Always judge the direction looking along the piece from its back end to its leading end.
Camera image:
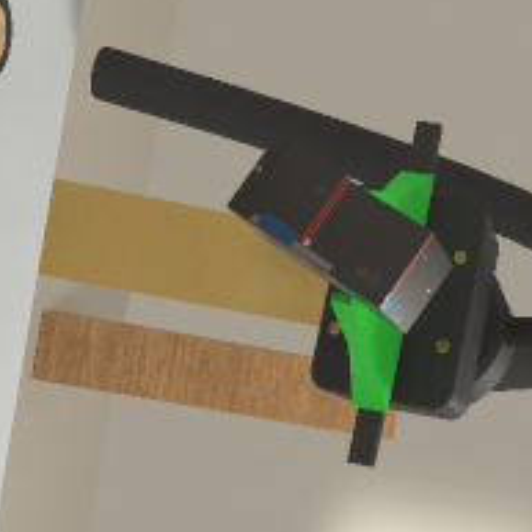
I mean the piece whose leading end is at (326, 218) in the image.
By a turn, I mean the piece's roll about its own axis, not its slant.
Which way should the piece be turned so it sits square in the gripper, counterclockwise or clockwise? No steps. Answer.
clockwise
